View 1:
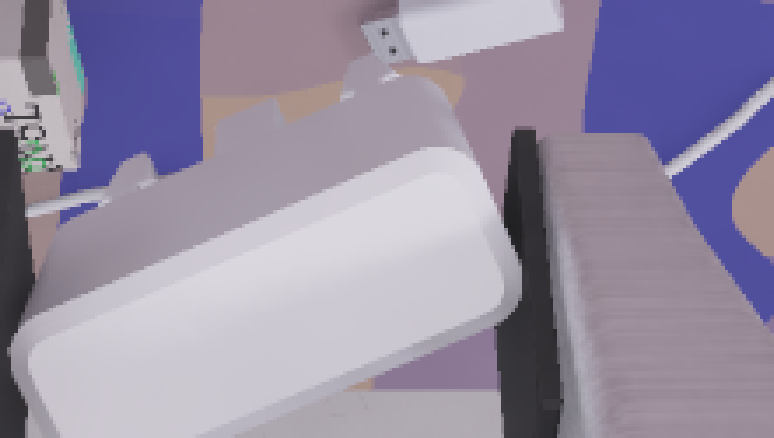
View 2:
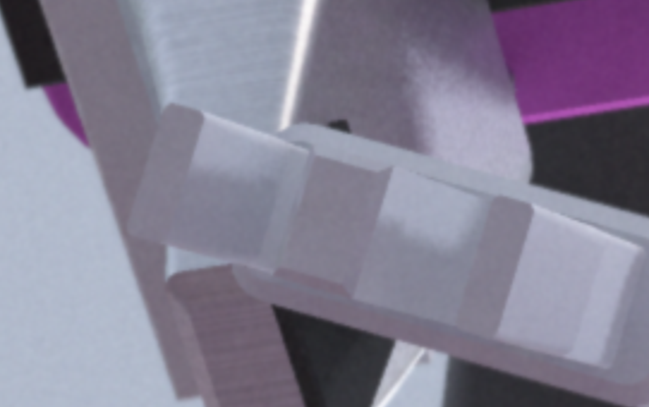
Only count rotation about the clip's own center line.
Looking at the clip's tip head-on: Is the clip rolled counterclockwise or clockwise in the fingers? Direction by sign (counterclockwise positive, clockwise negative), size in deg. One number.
-24

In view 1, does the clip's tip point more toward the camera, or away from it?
away

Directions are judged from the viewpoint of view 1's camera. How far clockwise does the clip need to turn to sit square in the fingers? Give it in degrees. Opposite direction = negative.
24

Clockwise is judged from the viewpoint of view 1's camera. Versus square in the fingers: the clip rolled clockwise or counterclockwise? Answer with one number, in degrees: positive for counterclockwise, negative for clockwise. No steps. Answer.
24

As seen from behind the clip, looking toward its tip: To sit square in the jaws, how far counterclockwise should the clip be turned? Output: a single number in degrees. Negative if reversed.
-24
